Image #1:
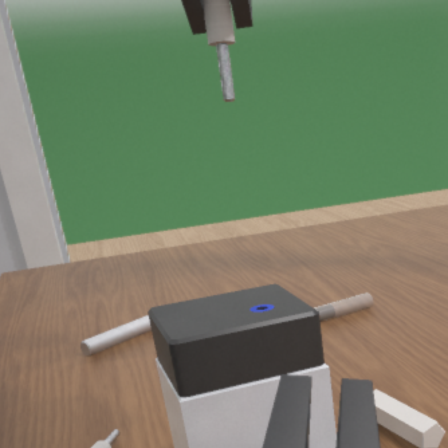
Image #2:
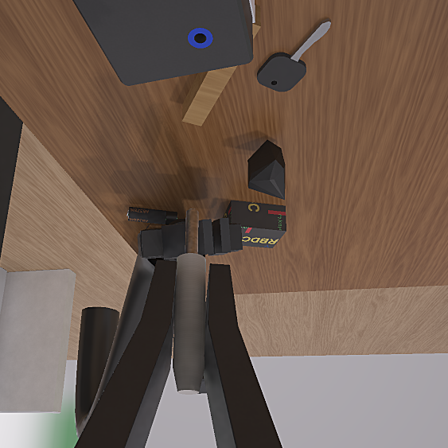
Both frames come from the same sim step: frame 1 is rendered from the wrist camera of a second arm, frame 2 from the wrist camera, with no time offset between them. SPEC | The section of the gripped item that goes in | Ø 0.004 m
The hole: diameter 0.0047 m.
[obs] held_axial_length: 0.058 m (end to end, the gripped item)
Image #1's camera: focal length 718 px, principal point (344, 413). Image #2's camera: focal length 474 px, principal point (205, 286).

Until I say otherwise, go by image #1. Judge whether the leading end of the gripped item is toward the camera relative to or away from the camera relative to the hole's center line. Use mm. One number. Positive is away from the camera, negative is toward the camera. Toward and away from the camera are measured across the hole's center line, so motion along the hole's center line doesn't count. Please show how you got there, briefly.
Image #1: tip at (229, 101), hole at (262, 308)
Image #2: tip at (192, 210), hole at (200, 38)
Let g be the gap along the axis, d the offset away from image #1's camera, and s the offset to the right in image #1
s ≈ -1.0 mm
In image #1 it looks 71.2 mm out along the axis: 0.96 g + 0.27 d = 71.2
In image #2 it looks 49.5 mm out along the axis: 0.69 g - 0.72 d - 0.03 s = 49.5
Solving: g = 73.6 mm, d = 1.9 mm
Answer: 1.9
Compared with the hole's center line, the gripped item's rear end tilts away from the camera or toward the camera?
away
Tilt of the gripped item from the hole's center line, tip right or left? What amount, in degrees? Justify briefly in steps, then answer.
Tip at (229, 101)
20 mm back along its center line: (220, 37)
If it were straight, that would be at (220, 36)
The difference has a component of 0.6 px right
At about 3.01 px/mm, that's 0.6 / 3.01 = 0.2 mm
Its rear end leans asin(0.2 / 20) = 1° that way, so its tip points left
Answer: 1° left
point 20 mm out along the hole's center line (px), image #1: (254, 256)
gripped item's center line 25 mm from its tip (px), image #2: (190, 280)
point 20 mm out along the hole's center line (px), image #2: (199, 81)
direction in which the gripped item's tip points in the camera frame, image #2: [0.01, -0.91, 0.42]
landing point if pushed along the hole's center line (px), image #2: (197, 34)
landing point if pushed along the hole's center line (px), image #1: (259, 307)
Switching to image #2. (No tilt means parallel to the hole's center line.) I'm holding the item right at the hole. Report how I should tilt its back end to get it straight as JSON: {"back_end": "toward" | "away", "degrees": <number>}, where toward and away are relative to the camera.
{"back_end": "away", "degrees": 6}
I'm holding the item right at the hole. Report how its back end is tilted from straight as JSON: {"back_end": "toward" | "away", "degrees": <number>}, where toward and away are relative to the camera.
{"back_end": "toward", "degrees": 6}
